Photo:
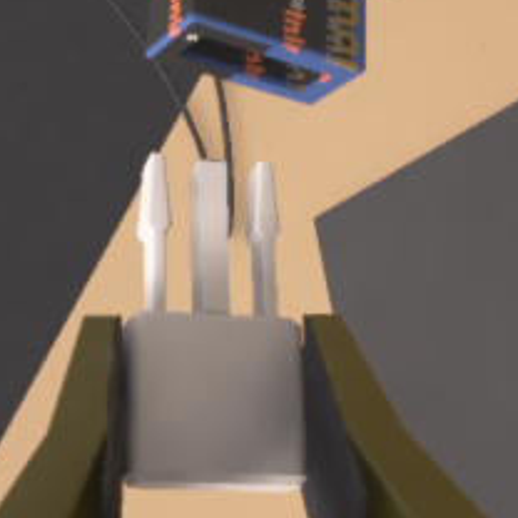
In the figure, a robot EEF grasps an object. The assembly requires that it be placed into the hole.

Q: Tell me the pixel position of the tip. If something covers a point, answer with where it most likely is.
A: (207, 165)

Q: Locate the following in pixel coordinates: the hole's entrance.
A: (255, 66)

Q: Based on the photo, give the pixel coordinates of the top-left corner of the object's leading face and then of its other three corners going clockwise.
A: (151, 153), (272, 162), (260, 177), (143, 169)

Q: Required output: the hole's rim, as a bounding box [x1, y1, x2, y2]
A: [176, 35, 333, 94]

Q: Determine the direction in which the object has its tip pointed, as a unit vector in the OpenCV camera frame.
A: [0.00, -0.92, 0.39]

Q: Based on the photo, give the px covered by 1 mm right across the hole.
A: 8.2

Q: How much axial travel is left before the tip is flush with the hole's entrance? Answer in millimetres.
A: 6.3 mm

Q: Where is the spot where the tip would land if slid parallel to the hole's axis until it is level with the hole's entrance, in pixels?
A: (209, 122)

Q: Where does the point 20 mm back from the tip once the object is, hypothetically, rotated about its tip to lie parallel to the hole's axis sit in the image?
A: (199, 311)

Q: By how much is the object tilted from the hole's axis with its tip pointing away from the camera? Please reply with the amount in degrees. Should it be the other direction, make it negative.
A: 0

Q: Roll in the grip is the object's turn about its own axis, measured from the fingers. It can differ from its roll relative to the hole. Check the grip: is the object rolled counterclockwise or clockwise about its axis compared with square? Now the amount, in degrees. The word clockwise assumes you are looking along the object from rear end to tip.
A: 11° clockwise

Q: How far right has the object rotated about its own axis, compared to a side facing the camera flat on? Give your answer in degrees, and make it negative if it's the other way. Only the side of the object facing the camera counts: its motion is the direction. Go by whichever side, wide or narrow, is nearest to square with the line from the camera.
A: 14

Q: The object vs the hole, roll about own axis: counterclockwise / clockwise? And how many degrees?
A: 16° counterclockwise

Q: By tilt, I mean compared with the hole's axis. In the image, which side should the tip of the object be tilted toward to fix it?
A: Right

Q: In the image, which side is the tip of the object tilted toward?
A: Left

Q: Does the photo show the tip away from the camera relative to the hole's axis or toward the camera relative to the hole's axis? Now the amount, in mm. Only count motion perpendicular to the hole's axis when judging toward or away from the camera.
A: 17.2 mm away

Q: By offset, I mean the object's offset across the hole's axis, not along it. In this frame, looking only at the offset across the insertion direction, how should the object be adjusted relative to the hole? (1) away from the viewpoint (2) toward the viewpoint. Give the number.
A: 2
